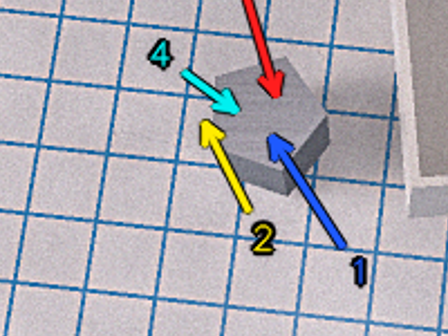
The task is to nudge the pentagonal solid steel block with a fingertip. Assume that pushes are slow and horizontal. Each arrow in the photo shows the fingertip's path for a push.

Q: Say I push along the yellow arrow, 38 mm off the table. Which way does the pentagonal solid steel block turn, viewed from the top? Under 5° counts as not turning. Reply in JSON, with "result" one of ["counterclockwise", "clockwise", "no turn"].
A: {"result": "clockwise"}
